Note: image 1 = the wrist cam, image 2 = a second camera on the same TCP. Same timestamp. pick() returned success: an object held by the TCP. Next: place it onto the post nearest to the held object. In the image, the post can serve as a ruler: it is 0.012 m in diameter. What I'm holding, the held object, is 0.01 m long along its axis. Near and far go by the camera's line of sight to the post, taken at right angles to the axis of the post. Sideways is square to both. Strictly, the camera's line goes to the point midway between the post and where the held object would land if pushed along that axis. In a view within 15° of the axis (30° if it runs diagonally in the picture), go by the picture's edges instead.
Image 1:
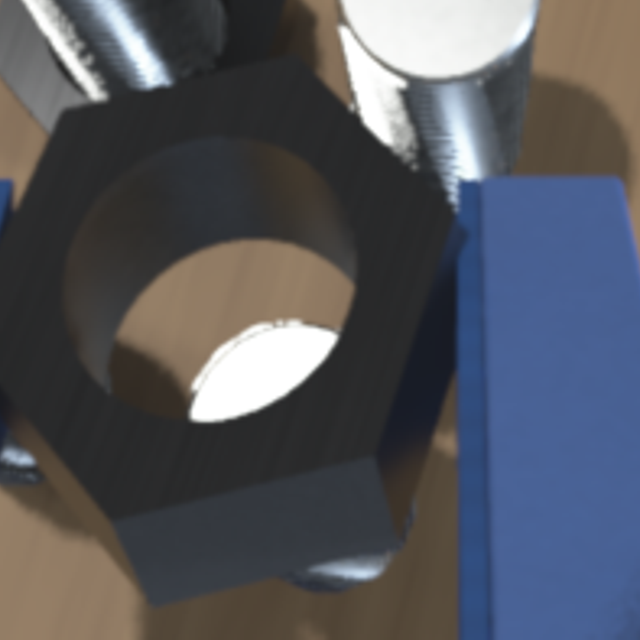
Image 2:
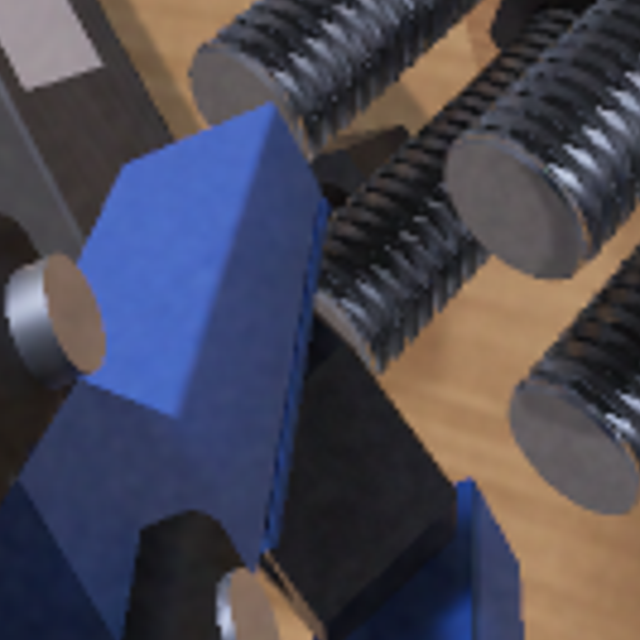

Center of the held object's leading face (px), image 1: (243, 371)
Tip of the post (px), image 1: (294, 439)
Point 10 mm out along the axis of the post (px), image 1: (283, 422)
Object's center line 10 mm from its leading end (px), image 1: (209, 274)
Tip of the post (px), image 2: (511, 212)
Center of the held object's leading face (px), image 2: (354, 390)
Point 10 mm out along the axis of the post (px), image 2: (416, 313)
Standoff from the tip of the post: 15.3 mm
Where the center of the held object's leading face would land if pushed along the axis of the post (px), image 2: (503, 231)
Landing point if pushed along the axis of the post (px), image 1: (263, 403)

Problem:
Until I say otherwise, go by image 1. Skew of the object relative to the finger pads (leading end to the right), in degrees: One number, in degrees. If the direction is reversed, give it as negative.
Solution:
5

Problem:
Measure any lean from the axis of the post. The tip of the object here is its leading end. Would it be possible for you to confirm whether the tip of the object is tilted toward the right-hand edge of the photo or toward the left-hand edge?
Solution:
It is tilted toward the right-hand edge.

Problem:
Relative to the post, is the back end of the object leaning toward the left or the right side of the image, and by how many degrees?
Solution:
Toward the left side, 5 degrees

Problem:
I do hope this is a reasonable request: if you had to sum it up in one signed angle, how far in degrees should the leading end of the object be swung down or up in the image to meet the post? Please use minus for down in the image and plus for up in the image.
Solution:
+18°

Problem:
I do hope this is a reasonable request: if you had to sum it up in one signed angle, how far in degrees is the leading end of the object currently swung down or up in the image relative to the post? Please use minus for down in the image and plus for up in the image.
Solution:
-18°

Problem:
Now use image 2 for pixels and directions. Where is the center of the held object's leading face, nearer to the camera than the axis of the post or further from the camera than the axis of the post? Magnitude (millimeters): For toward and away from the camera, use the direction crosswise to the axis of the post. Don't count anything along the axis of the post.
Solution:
Further, 2.4 mm

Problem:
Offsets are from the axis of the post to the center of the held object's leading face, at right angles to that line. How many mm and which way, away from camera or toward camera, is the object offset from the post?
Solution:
2.4 mm away from the camera.
